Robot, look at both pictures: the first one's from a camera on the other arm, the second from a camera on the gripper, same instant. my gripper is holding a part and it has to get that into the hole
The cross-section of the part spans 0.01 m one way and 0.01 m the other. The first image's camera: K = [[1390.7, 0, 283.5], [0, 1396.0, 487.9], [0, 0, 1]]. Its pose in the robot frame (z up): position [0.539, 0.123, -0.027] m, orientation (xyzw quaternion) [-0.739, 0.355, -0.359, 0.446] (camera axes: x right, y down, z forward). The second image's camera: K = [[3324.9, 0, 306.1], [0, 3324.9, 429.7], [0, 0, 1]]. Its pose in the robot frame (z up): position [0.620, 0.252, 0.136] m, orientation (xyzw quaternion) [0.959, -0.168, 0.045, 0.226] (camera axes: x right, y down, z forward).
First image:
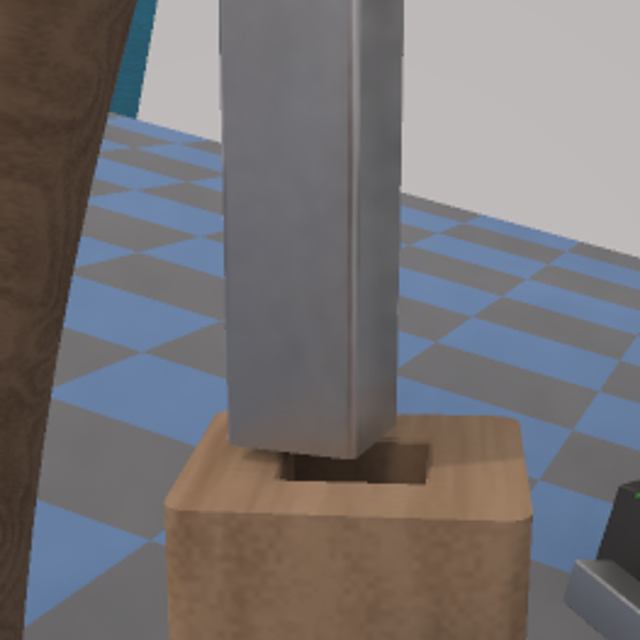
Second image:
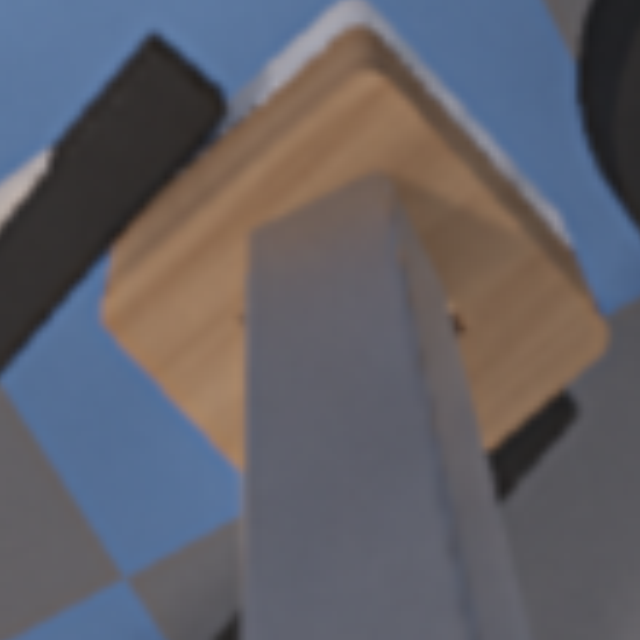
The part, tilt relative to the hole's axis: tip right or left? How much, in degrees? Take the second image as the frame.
0°
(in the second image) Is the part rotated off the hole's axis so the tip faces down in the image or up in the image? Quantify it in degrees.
0°
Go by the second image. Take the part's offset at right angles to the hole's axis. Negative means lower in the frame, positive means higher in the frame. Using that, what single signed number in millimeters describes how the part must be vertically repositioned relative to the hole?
-3.9 mm
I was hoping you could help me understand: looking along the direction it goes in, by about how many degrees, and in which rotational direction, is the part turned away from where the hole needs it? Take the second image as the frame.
16° clockwise
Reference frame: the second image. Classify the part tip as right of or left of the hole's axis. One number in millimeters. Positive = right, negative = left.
-0.6
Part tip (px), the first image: [314, 433]
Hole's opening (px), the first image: [356, 458]
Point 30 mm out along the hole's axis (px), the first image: [360, 23]
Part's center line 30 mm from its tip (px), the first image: [313, 5]
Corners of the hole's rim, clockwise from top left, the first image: [294, 436], [428, 439], [425, 483], [277, 478]
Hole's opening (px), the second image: [355, 324]
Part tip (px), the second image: [346, 268]
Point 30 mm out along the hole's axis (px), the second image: [370, 448]
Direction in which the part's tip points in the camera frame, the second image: [-0.01, -0.26, 0.96]
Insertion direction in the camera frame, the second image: [-0.01, -0.26, 0.96]
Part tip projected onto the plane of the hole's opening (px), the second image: [346, 265]
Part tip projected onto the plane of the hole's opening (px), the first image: [314, 448]
